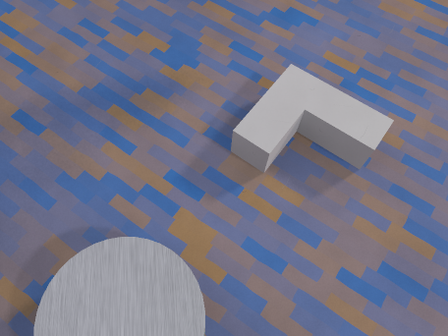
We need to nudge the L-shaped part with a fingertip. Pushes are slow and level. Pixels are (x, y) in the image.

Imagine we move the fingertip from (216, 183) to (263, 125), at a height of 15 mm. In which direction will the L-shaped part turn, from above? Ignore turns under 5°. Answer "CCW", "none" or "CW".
CW
